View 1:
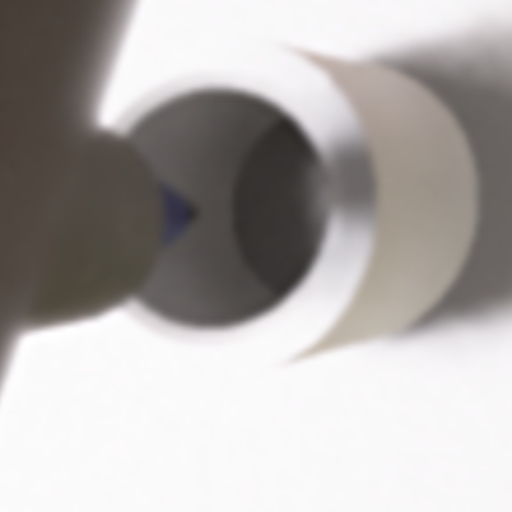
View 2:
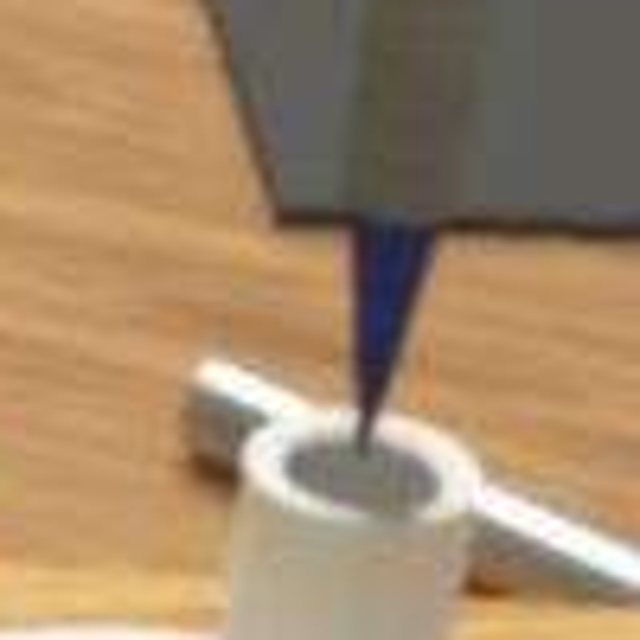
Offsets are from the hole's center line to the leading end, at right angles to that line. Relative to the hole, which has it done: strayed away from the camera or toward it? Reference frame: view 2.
away
